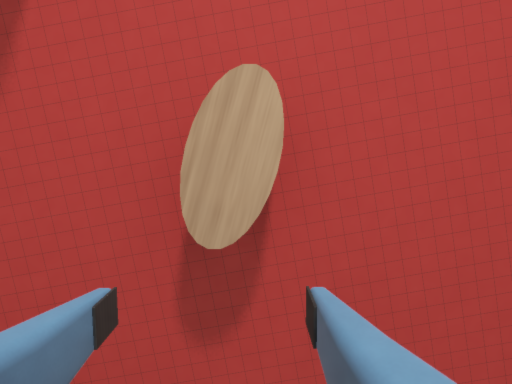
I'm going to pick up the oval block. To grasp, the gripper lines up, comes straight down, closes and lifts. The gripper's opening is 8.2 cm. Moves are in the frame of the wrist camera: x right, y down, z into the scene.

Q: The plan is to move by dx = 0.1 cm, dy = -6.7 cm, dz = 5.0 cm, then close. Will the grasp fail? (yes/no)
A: no

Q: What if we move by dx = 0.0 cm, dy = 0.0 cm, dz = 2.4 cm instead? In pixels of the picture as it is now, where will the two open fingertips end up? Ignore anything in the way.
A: (136, 290) and (299, 289)

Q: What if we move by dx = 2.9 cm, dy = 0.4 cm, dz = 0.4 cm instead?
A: (185, 312) and (368, 311)

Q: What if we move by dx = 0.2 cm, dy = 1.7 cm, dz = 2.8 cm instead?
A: (144, 319) and (302, 319)

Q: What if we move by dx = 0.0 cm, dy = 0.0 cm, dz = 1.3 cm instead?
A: (129, 296) and (302, 295)

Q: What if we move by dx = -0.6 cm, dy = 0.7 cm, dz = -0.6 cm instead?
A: (97, 326) and (293, 325)

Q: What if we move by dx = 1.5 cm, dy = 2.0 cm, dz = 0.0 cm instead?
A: (152, 351) and (340, 350)

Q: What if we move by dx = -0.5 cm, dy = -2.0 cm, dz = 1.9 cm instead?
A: (123, 251) and (289, 250)
